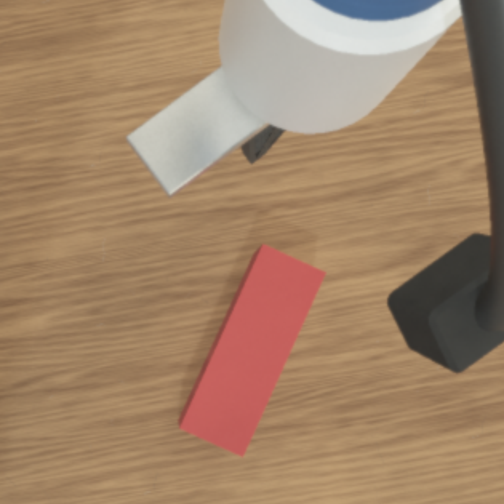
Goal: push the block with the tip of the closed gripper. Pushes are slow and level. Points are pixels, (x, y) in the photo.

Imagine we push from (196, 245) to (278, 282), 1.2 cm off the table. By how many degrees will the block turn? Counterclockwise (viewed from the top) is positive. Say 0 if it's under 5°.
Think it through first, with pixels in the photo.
In the photo, it goes mostly right.
The center of mass is at (248, 349).
The push's line passes above the center of mass.
Pushing right, above the center of mass, turns it clockwise.
Answer: -20
